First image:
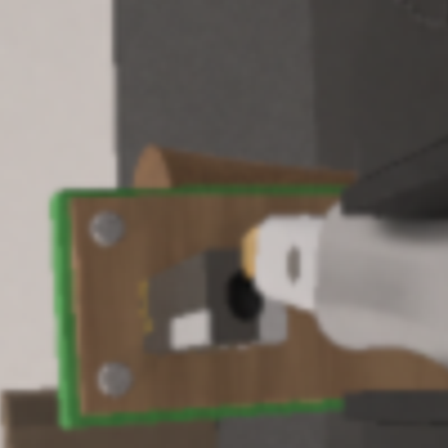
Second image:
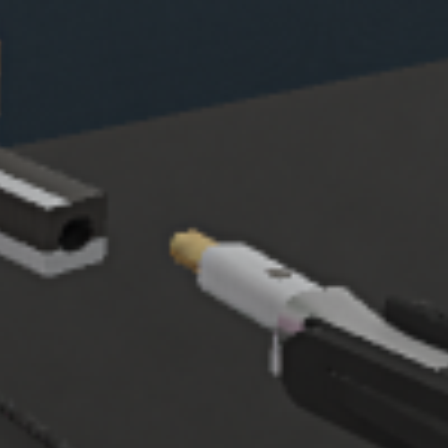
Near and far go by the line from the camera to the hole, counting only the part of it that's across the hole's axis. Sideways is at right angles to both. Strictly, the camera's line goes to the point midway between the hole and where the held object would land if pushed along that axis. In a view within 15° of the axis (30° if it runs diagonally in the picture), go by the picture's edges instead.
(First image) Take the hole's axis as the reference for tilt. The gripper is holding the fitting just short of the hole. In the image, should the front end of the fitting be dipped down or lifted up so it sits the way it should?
down
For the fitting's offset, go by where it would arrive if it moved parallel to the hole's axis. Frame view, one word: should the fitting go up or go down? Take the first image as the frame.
down
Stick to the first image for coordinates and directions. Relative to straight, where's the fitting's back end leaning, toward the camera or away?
It's leaning toward the camera.
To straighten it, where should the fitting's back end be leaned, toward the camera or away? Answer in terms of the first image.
It should be leaned away from the camera.
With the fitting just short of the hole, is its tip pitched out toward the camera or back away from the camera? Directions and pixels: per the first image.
Back away from the camera
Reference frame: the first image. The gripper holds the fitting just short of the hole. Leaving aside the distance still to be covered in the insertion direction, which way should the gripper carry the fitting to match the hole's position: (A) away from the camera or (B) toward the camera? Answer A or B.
A
